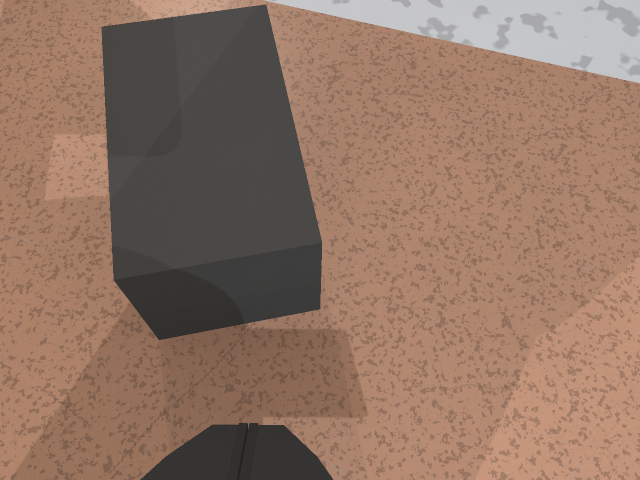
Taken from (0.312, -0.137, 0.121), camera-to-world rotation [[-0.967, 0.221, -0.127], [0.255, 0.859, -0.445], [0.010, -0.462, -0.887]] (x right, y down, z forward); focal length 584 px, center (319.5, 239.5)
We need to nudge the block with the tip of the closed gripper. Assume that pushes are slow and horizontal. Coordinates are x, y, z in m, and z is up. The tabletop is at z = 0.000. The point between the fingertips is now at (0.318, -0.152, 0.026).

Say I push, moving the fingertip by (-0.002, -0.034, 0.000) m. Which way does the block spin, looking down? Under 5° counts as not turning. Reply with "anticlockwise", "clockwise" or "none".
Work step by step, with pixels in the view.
The push goes from (249, 448) to (221, 252).
In the view, it goes mostly up.
The center of mass is at (213, 171). Projected to the push's height, it's at (205, 142).
The push's line passes through the center of mass.
Pushing up, through the center of mass, slides it with almost no turn.
Answer: none

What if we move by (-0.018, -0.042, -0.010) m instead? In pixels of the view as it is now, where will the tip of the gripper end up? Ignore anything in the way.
(298, 224)

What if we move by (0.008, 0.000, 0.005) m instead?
(192, 457)

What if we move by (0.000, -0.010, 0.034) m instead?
(200, 308)

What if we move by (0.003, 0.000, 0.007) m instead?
(222, 447)
